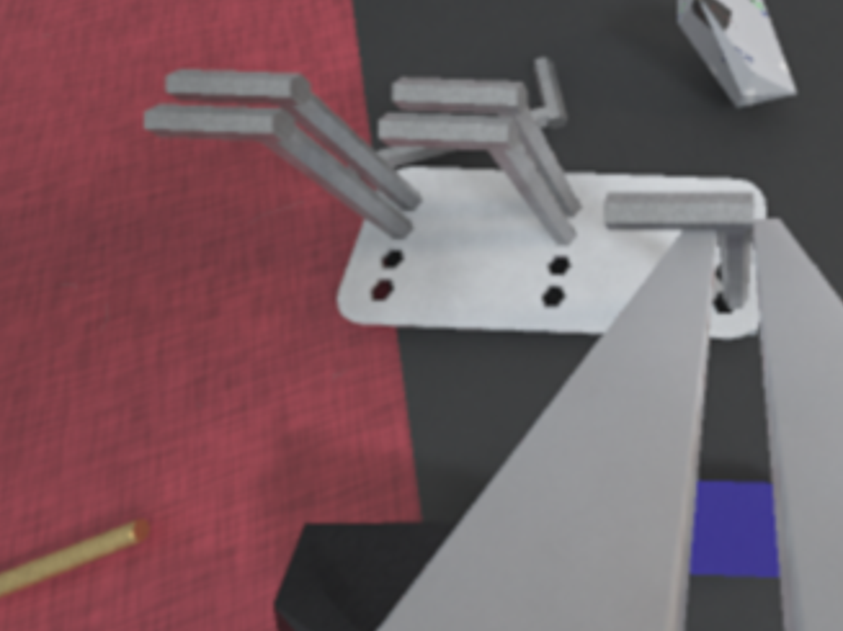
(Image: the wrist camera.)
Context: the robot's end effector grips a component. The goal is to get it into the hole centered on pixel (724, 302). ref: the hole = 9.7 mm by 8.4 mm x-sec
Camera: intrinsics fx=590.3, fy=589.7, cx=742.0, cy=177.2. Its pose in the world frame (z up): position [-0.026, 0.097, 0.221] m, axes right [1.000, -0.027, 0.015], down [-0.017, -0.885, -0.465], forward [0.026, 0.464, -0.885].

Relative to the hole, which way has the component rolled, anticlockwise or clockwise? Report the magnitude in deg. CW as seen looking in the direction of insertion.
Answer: Anticlockwise, 2 deg
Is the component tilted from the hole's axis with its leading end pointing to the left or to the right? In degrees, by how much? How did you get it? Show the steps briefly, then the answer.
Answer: Leading end at [736, 298]
50 mm back along its center line: [735, 255]
If it were straight, that would be at [737, 248]
The difference has a component of 1.8 px to the left
At about 3.52 px/mm, that's 1.8 / 3.52 = 0.5 mm
Its back end leans asin(0.5 / 50) = 1° that way, so its leading end points to the right
Answer: Right, 1 deg
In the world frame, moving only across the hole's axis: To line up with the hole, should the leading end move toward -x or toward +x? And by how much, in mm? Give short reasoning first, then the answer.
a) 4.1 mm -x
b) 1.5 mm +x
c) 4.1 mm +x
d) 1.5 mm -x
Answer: Move to the right ≈ -4.1 mm, along [1.00, -0.01, 0.00]
Move away from the viewer ≈ -1.1 mm, along [0.01, 1.00, 0.00]
x: -4.1 × 1.0 + -1.1 × 0.01 = -4.1 mm
Answer: a
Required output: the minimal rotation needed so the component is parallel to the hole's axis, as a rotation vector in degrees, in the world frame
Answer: [-2, 1, 0]
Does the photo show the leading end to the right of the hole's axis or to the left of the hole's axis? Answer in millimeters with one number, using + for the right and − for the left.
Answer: 4.1
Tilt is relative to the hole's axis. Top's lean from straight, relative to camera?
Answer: 2° toward the camera.
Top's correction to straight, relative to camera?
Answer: 2° away from the camera.
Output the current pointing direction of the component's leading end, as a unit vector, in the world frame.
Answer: [0.01, 0.04, -1.00]
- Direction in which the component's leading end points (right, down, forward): [-0.01, 0.43, 0.90]
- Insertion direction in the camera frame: [-0.02, 0.46, 0.89]
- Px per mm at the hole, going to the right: 2.8
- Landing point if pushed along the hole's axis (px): [736, 299]
